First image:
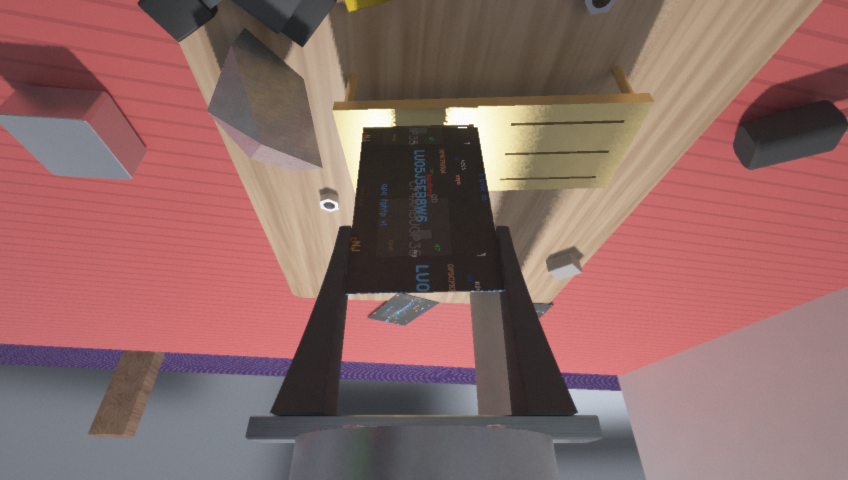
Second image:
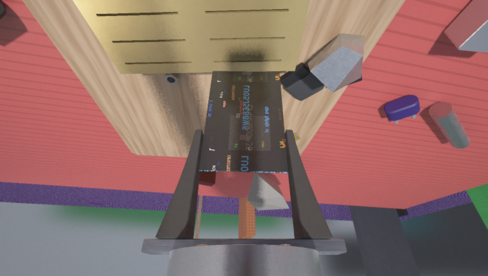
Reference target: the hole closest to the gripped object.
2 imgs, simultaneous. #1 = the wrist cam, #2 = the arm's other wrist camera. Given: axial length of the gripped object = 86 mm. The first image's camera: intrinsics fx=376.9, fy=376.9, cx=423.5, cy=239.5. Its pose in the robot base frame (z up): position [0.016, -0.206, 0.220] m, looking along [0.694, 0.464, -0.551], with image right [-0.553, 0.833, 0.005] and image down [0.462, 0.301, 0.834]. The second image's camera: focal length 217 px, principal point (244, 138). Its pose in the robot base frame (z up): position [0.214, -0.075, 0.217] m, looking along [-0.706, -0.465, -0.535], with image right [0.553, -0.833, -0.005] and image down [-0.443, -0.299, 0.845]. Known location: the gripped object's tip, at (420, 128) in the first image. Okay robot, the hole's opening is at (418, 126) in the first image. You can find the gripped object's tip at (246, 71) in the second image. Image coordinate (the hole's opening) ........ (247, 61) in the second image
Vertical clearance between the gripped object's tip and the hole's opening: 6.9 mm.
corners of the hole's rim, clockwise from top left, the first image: (363, 127), (472, 124), (472, 126), (364, 129)
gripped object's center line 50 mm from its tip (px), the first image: (422, 210)
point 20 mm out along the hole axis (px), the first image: (417, 155)
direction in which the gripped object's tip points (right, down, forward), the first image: [-0.02, -0.82, 0.58]
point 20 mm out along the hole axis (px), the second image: (247, 78)
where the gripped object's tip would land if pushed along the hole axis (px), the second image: (246, 66)
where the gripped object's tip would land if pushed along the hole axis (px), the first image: (420, 118)
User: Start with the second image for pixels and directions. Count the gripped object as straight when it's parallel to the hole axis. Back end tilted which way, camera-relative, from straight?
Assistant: Away from the camera.
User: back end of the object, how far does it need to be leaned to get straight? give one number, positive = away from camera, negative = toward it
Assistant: -2°
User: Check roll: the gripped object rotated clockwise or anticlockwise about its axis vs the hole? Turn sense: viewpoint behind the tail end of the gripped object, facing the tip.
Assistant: clockwise
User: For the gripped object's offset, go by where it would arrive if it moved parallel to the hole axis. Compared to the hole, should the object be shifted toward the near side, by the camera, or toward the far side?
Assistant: Toward the near side, 4.8 mm.
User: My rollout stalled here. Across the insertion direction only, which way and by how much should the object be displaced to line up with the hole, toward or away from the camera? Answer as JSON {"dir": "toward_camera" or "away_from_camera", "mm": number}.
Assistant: {"dir": "toward_camera", "mm": 4.8}
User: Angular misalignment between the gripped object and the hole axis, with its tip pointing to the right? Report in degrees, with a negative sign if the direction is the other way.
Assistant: 1
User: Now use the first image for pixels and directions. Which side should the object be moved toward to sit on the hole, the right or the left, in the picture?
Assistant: left
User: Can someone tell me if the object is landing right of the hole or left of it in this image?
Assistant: It's landing right of it.
